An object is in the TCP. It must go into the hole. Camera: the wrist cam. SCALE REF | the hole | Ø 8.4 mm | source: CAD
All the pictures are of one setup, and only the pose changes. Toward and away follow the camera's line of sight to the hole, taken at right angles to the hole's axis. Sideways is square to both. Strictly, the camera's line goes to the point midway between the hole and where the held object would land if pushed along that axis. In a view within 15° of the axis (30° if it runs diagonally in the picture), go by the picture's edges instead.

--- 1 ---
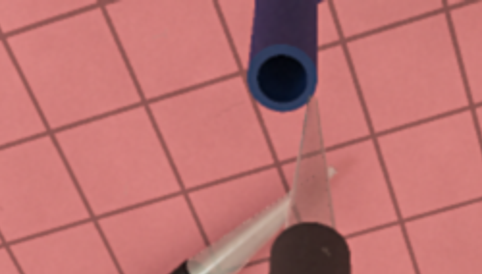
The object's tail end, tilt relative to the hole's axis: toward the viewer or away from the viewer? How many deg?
1° toward
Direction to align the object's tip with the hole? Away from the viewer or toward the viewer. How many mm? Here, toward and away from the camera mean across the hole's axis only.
0.9 mm toward
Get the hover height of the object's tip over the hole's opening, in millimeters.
5.3

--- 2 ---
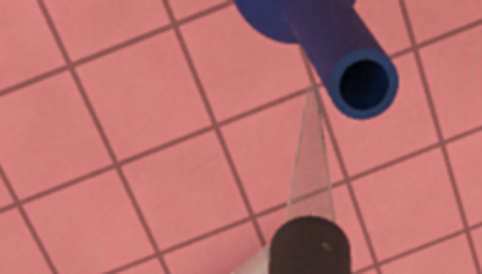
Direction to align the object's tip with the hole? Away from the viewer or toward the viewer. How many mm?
4.6 mm away
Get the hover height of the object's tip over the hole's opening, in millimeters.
0.3

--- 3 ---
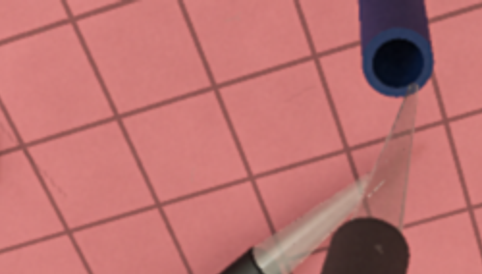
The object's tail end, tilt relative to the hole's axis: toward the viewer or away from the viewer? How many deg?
2° toward
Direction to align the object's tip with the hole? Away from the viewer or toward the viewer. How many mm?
3.1 mm toward
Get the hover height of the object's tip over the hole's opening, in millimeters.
2.9
